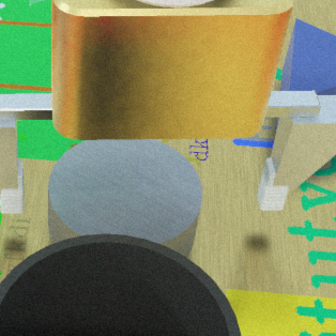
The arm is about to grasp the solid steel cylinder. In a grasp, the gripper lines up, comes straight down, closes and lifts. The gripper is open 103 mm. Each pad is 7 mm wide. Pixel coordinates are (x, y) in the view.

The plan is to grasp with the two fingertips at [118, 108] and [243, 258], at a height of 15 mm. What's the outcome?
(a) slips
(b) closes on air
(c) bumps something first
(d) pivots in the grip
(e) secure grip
a
